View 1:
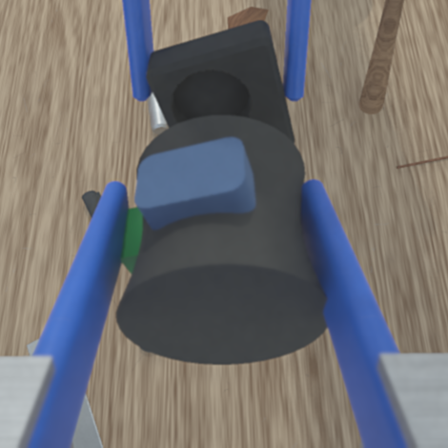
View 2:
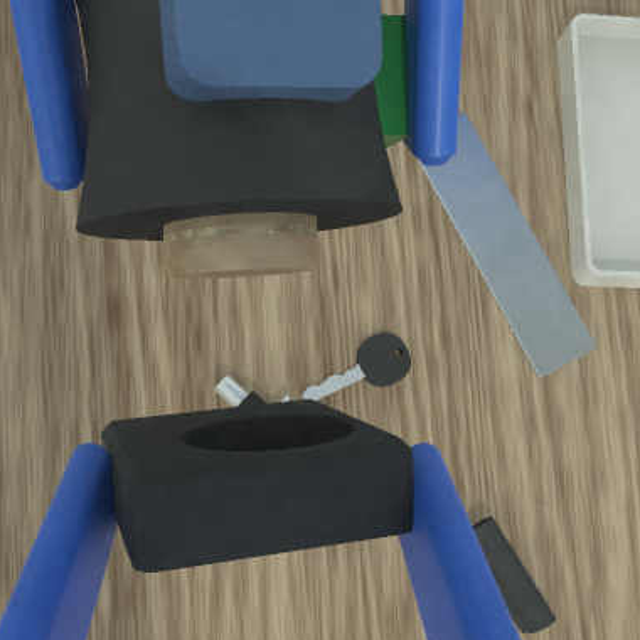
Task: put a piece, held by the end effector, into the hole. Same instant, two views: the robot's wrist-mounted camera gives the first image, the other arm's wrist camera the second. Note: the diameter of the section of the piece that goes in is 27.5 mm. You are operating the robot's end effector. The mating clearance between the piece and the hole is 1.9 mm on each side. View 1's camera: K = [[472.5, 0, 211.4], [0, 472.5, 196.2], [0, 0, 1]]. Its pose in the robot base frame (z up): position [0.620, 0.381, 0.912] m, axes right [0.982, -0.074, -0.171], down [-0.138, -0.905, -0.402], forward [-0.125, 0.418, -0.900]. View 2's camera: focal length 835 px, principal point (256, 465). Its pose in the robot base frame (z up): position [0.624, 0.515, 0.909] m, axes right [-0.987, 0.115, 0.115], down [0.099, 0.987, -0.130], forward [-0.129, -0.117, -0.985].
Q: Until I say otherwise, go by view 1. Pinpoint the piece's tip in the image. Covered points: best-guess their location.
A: (220, 163)
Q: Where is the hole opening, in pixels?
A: (211, 106)
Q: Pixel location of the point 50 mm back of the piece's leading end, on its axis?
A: (222, 285)
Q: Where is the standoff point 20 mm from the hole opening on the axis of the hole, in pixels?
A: (211, 138)
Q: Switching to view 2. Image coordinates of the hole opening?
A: (268, 431)
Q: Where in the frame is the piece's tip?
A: (242, 273)
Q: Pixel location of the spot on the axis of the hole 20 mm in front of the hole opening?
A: (261, 321)
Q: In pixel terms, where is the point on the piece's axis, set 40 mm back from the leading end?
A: (228, 37)
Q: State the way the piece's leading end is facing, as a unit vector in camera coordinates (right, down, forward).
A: [0.06, 0.98, 0.17]
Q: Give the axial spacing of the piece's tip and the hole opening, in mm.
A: 28.4 mm
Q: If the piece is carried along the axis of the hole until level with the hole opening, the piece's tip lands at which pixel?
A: (253, 427)
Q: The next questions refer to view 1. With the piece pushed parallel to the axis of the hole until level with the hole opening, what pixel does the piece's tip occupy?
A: (218, 116)
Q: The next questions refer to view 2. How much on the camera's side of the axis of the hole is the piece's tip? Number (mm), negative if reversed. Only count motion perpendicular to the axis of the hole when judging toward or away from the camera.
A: -4.9
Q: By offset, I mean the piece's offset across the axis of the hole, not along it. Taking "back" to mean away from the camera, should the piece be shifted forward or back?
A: forward
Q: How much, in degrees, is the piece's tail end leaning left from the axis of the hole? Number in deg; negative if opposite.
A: 0
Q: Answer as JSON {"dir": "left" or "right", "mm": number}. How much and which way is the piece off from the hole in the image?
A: {"dir": "left", "mm": 2.8}
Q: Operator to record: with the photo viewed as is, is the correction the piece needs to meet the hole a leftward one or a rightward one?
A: Rightward
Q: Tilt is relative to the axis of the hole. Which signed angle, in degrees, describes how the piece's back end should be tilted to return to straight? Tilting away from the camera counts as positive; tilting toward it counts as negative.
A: -4°
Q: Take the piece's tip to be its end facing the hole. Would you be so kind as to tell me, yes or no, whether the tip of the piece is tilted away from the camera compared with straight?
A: No
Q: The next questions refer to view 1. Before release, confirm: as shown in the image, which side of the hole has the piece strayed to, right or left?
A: Right
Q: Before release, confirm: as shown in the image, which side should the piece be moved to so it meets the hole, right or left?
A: Left
